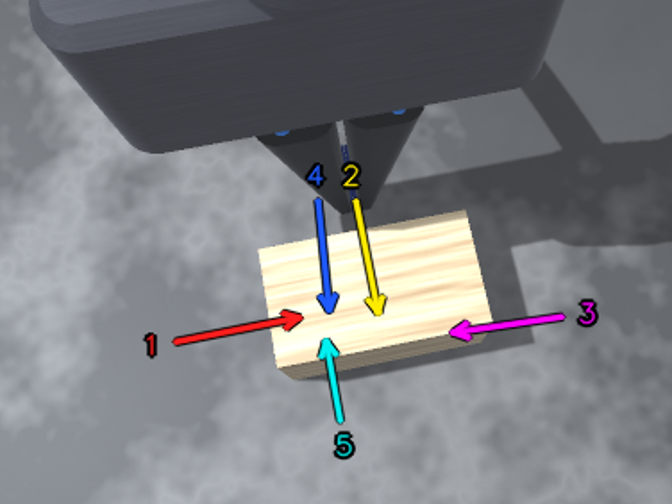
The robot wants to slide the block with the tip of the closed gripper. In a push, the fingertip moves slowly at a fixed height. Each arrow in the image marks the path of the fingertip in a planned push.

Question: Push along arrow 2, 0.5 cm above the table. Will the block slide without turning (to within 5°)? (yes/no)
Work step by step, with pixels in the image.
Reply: The push goes from (355, 201) to (378, 312).
In the image, it goes mostly down.
The center of mass is at (375, 298). Projected to the push's height, it's at (376, 306).
The push's line passes through the center of mass.
Pushing down, through the center of mass, slides it with almost no turn.
Answer: yes
